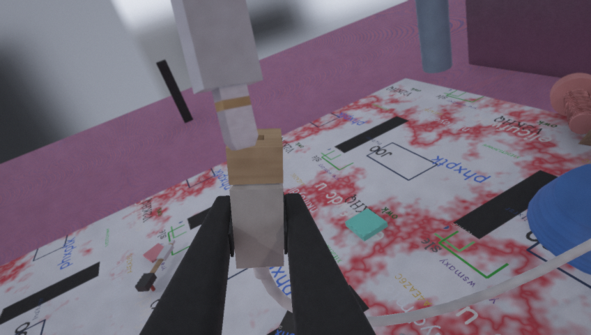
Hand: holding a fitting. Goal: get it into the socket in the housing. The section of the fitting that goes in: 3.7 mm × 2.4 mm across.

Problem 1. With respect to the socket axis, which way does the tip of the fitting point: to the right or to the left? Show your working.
Tip at x=243, y=148
10 mm back along its center line: x=224, y=68
If it were straight, that would be at x=238, y=68
The difference has a component of 14.7 px to the left
At about 8.57 px/mm, that's 14.7 / 8.57 = 1.7 mm
Its tail end leans asin(1.7 / 10) = 10° that way, so its tip points to the right
So: right
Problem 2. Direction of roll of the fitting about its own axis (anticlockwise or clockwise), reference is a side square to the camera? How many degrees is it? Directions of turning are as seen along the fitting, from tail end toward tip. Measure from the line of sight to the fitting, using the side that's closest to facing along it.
25° anticlockwise
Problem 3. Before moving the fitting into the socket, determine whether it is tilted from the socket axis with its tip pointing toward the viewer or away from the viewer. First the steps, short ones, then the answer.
If it were straight, the fitting would be seen about 66° from end-on
It's seen about 86° from end-on
Its tail end leans 86 - 66 = 20° away from the viewer, so its tip points toward the viewer
So: toward
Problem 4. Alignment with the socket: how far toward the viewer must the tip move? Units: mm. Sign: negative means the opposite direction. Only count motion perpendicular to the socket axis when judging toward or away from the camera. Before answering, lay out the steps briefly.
Tip at x=243, y=148, socket at x=254, y=137
Gap along the axis ≈ 12.1 mm
Pushed straight in, it lands at x=248, y=225
Its miss has a component of 83.5 px toward the viewer
Scale that way ≈ 2.6 px/mm
Offset = 83.5 / 2.6 = 32.1 mm
So: -32.1
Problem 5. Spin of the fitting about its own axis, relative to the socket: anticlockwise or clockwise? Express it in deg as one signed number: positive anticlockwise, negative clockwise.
+32
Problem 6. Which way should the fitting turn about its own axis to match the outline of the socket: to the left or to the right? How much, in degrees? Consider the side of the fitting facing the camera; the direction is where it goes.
32° left
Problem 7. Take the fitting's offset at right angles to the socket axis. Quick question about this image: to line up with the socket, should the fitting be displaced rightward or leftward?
It should be displaced rightward.
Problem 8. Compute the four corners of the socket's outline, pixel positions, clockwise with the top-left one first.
x=246, y=135, x=264, y=135, x=264, y=139, x=245, y=140
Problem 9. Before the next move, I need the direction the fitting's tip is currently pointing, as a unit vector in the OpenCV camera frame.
[0.21, 0.97, 0.15]
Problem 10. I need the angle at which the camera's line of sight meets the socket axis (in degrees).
67
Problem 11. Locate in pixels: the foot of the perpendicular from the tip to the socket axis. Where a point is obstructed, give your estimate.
x=252, y=83
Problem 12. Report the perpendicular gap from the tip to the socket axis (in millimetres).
32.1
